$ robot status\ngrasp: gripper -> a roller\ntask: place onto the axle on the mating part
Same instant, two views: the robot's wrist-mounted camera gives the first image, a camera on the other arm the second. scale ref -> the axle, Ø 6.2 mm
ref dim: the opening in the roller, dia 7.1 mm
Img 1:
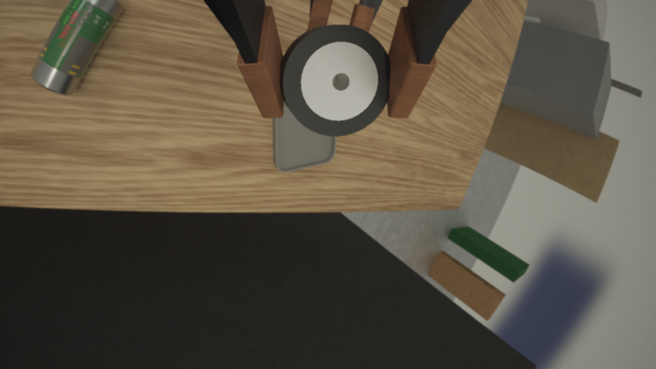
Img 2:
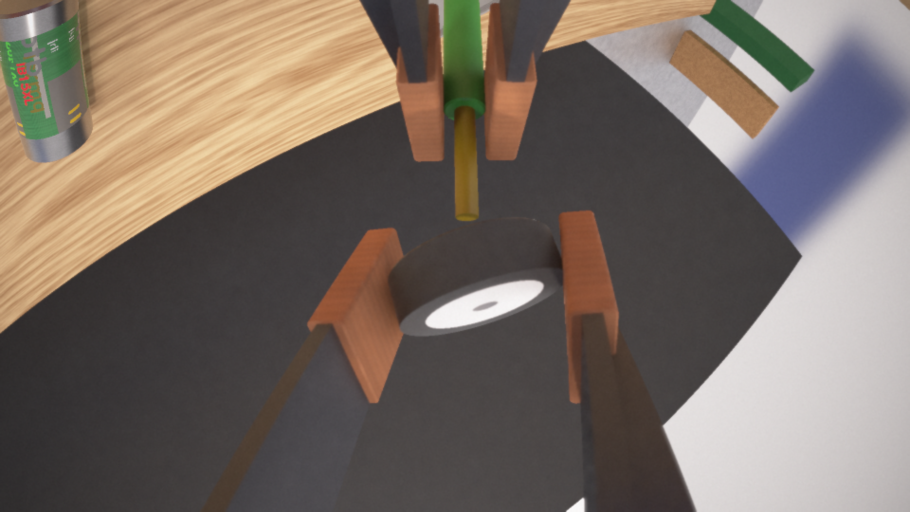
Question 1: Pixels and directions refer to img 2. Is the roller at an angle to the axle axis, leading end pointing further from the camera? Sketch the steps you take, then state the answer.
Leading end at (470, 259)
10 mm back along its center line: (481, 294)
If it were straight, that would be at (470, 297)
The difference has a component of 0.7 px nearer to the camera
At about 0.61 px/mm, that's 0.7 / 0.61 = 1.1 mm
Its rear end leans asin(1.1 / 10) = 6° that way, so its leading end points further from the camera
Answer: yes
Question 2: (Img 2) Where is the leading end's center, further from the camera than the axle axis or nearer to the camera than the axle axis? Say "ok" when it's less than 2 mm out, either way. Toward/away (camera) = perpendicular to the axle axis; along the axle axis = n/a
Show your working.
Leading end at (470, 259), axle at (467, 217)
Gap along the axis ≈ 10.9 mm
Pushed straight on, it lands at (469, 220)
Its miss has a component of 3.6 px further from the camera
Scale that way ≈ 1.23 px/mm
Offset = 3.6 / 1.23 = 2.9 mm
Answer: further
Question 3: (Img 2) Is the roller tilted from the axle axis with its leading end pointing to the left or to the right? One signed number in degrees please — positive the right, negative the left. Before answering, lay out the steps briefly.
Leading end at (470, 259)
10 mm back along its center line: (481, 294)
If it were straight, that would be at (470, 297)
The difference has a component of 10.6 px to the right
At about 3.87 px/mm, that's 10.6 / 3.87 = 2.7 mm
Its rear end leans asin(2.7 / 10) = 16° that way, so its leading end points to the left
Answer: -16
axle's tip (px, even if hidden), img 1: (331, 66)
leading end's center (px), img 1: (330, 77)
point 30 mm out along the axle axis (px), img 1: (331, 79)
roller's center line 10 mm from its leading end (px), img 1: (338, 80)
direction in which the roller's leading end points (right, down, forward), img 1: [-0.29, -0.46, 0.84]
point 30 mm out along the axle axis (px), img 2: (469, 331)
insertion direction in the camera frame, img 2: [-0.01, -0.97, 0.24]
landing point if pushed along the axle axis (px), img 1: (330, 72)
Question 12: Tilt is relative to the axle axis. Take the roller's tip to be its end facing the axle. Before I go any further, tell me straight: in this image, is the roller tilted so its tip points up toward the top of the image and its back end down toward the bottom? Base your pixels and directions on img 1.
No
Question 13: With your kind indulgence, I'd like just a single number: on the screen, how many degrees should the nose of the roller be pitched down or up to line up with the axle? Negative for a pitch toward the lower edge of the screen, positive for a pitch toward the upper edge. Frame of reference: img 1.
+3°
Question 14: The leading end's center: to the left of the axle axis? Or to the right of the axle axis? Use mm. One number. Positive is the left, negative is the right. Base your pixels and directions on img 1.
0.1
